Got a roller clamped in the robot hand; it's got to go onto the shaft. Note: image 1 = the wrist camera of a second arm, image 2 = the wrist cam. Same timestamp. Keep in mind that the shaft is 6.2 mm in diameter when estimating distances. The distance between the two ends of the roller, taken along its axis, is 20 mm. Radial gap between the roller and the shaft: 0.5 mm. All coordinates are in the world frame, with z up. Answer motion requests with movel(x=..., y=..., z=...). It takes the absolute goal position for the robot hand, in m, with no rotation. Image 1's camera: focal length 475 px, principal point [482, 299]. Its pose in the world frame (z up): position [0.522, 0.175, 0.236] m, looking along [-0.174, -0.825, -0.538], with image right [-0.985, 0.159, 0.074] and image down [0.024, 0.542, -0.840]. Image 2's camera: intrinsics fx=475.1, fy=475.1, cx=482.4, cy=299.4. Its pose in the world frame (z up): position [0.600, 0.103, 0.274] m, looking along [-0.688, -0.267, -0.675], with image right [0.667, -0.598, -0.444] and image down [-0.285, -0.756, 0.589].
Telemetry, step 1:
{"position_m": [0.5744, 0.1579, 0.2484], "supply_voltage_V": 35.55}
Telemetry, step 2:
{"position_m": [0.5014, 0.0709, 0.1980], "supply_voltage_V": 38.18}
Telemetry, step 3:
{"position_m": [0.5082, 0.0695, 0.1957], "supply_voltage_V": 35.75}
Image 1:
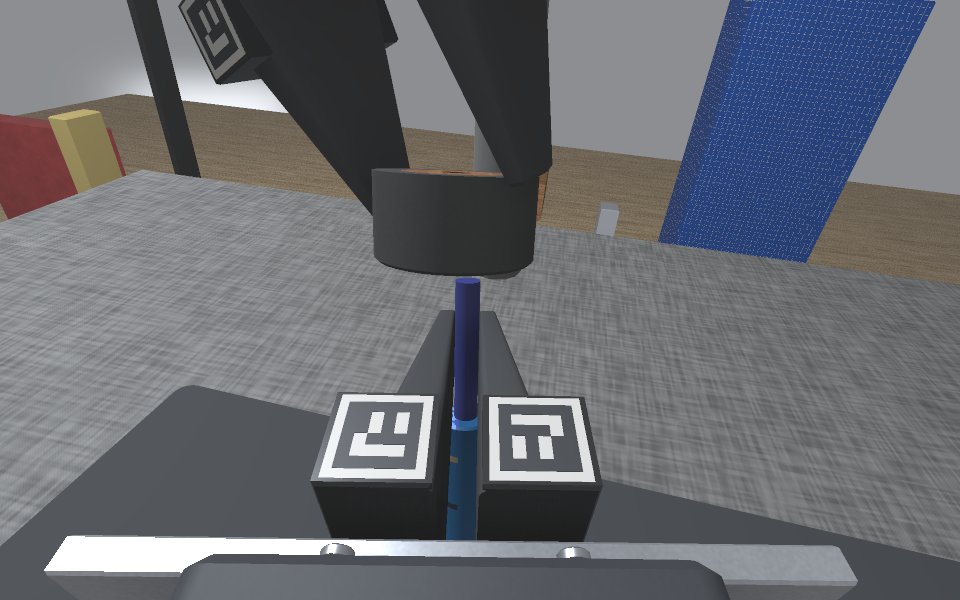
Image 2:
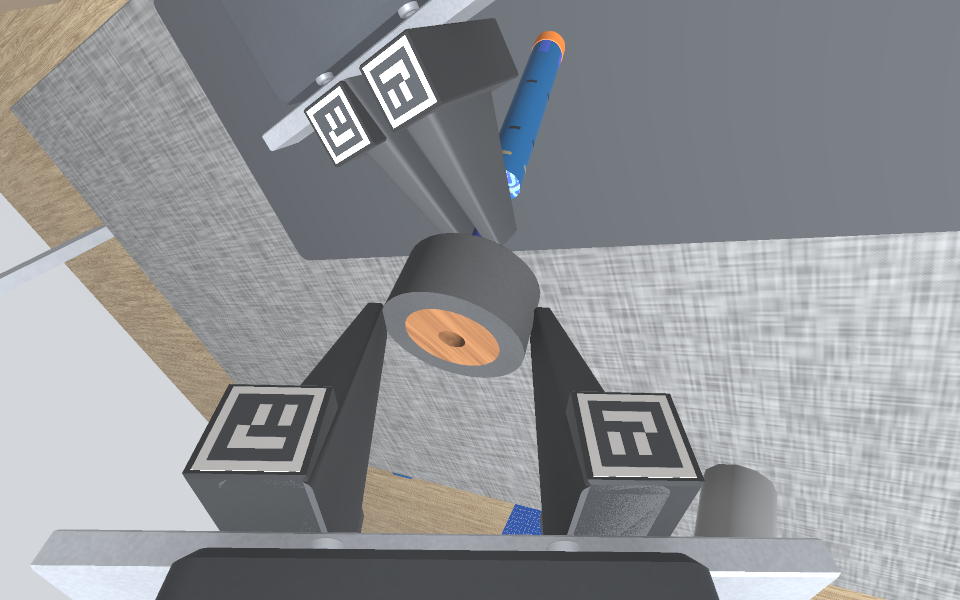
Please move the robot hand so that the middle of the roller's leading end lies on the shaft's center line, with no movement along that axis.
movel(x=0.5049, y=0.0699, z=0.1958)
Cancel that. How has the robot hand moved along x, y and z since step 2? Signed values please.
[0.0068, -0.0014, -0.0023]
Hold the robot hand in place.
movel(x=0.5082, y=0.0695, z=0.1957)
